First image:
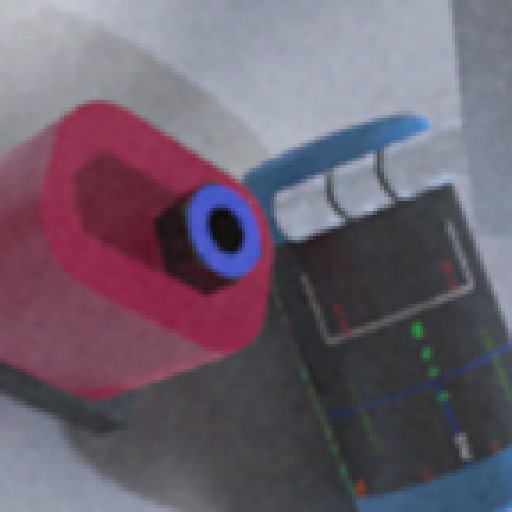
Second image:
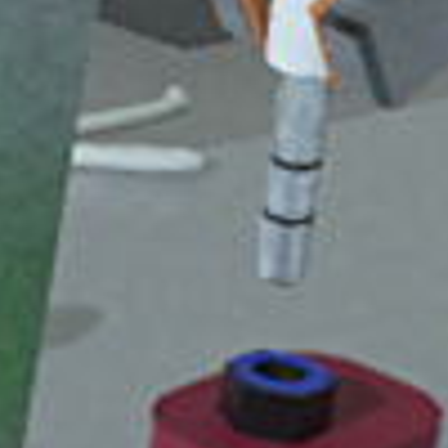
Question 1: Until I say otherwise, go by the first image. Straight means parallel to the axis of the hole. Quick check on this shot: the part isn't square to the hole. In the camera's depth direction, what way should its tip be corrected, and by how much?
Away from the camera, 8°

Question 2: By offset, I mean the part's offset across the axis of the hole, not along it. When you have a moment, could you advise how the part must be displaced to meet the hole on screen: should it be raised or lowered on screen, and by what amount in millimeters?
Raised, 1.7 mm

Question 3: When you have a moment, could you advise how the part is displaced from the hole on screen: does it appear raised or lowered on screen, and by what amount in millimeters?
Lowered, 1.7 mm

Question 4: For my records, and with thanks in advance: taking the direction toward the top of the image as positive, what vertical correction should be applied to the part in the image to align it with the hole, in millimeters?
+1.7 mm

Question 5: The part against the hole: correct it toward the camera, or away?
away

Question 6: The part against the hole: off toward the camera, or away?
toward the camera
